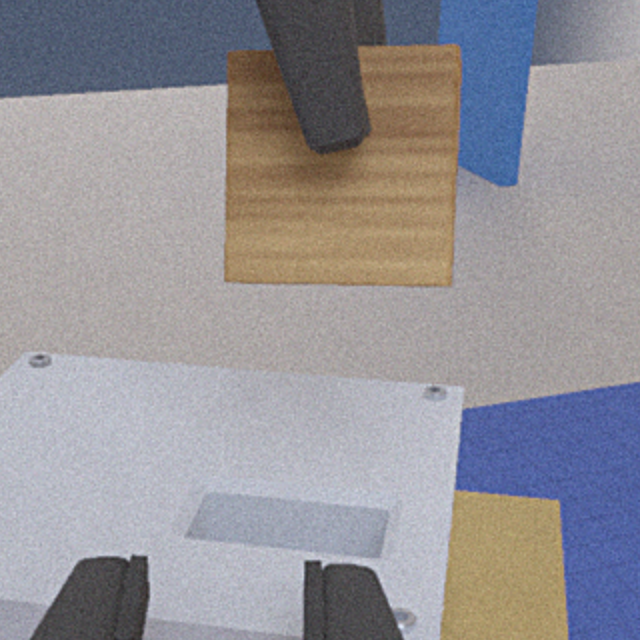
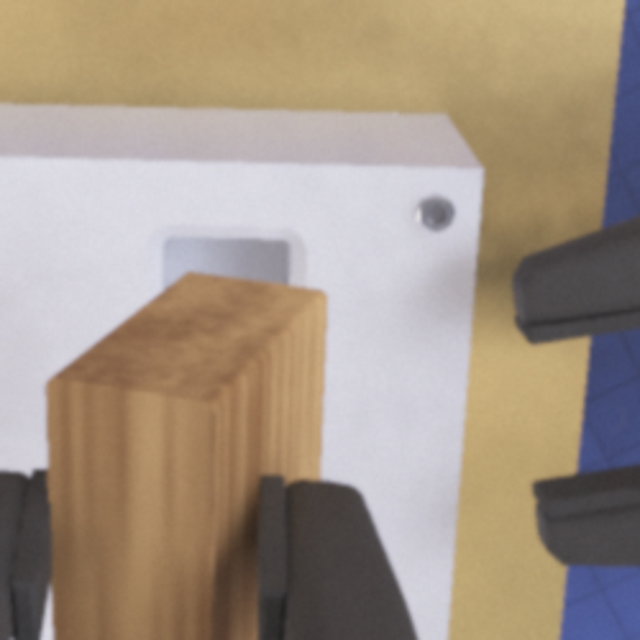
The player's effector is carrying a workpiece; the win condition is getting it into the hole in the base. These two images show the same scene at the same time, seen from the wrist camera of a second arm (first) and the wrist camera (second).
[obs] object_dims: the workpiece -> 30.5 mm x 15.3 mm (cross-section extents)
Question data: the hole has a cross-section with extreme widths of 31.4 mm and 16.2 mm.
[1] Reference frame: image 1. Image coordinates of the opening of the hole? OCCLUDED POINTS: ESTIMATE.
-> [288, 514]
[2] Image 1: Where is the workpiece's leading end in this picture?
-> [340, 284]
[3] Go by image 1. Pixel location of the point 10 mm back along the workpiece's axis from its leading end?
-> [342, 211]
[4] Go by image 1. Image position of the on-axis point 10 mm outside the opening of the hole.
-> [289, 460]
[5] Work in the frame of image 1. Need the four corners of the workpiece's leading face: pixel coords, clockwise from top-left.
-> [222, 282], [449, 285], [452, 287], [245, 284]
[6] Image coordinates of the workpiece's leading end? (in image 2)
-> [251, 421]
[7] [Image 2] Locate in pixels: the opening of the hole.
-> [223, 360]
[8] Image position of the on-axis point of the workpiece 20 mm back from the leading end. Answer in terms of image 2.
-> [175, 504]
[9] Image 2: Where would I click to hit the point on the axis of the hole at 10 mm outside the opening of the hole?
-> [222, 387]
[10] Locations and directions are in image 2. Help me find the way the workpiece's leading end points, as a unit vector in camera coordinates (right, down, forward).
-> [0.38, -0.33, 0.87]
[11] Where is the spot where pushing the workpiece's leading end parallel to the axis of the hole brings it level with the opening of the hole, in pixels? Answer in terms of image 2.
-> [250, 304]
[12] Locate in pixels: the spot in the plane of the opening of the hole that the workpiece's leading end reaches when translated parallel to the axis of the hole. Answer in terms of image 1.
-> [332, 529]
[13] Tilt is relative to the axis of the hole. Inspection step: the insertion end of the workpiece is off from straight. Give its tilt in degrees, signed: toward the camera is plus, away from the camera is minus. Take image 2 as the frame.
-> 2.8°
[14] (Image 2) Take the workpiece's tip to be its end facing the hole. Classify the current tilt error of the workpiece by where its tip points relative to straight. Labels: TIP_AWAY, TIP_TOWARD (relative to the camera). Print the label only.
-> TIP_TOWARD
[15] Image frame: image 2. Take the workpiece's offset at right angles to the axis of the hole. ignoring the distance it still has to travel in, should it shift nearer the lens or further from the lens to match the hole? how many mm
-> further from the lens, 7.5 mm
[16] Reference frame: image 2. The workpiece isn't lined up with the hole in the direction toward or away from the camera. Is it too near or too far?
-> Too near
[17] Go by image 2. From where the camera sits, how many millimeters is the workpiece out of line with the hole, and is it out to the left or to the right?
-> 3.3 mm, to the right
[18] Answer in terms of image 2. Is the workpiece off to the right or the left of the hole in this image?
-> The right
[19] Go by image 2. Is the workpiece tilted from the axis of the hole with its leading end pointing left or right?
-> right
